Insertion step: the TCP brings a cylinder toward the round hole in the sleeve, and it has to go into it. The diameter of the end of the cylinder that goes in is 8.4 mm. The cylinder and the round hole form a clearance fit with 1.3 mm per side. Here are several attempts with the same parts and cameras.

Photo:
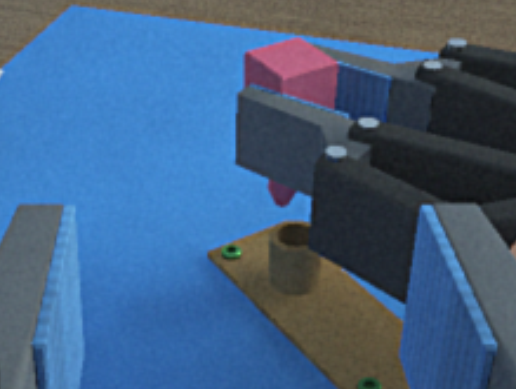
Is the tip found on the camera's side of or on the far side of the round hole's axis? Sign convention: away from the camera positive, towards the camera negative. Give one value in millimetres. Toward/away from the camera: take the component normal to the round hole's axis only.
+2.5
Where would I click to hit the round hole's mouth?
x=295, y=235
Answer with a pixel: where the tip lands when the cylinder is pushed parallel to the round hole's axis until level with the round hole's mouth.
x=281, y=229
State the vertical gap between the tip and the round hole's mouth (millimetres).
9.4 mm

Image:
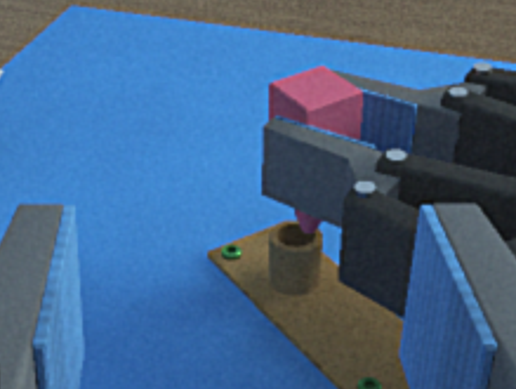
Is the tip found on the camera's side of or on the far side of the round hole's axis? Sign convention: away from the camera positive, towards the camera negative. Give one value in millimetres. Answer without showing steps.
-1.4
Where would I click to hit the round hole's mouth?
x=295, y=235
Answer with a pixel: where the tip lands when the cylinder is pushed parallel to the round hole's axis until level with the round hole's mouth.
x=309, y=238
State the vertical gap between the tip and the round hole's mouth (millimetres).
3.2 mm

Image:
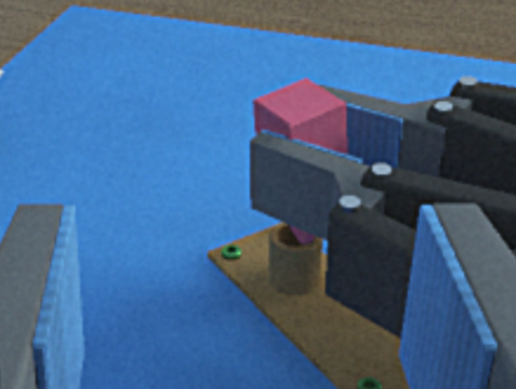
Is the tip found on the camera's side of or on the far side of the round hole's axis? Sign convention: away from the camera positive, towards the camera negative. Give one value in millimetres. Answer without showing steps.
-2.4
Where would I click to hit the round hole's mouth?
x=295, y=235
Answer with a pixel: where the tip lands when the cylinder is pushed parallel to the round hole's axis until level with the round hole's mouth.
x=305, y=240
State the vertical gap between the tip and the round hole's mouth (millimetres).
0.3 mm

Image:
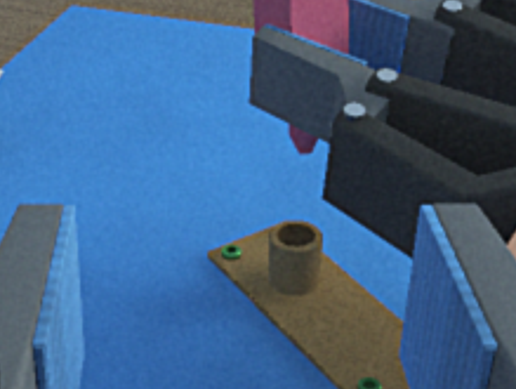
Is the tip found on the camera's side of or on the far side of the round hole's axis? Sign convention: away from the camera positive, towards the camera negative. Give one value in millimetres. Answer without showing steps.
+3.5
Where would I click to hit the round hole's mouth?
x=295, y=235
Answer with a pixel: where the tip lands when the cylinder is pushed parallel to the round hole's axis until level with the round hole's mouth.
x=302, y=227
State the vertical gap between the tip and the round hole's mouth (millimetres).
25.7 mm

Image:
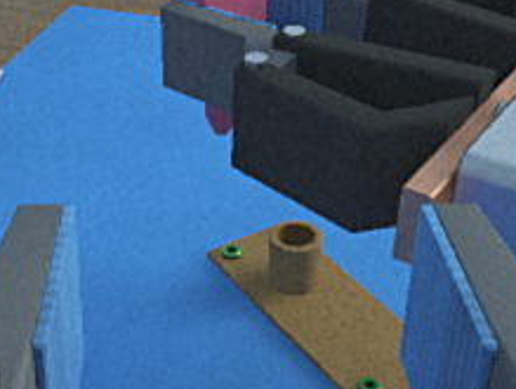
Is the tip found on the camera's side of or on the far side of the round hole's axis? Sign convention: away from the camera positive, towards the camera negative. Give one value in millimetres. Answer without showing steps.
+2.2
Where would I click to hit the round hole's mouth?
x=295, y=235
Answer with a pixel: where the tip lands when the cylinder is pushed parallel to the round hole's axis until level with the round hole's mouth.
x=224, y=230
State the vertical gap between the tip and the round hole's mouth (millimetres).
33.0 mm

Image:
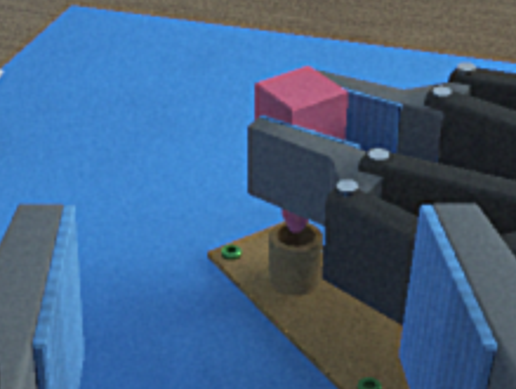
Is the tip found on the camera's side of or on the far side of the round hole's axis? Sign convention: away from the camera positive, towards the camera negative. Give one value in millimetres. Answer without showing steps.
0.0
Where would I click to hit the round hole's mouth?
x=295, y=235
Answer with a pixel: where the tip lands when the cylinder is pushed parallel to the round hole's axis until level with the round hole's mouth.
x=295, y=235
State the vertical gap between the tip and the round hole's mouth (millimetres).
2.4 mm

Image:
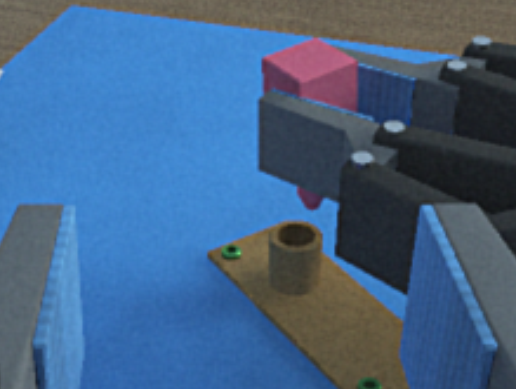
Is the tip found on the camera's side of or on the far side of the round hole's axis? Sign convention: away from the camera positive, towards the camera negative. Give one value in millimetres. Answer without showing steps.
-0.8
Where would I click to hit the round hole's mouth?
x=295, y=235
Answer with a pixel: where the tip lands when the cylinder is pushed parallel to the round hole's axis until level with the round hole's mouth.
x=311, y=237
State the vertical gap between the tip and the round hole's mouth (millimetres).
10.8 mm

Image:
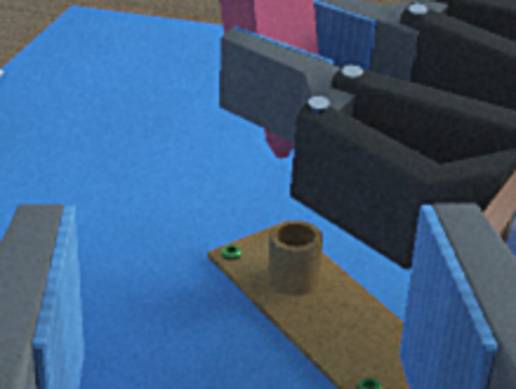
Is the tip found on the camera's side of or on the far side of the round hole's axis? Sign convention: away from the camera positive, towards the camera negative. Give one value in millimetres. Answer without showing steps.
+2.3
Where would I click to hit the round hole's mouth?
x=295, y=235
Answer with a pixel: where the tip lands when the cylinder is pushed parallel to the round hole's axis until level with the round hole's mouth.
x=281, y=229
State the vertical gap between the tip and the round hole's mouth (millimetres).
25.1 mm
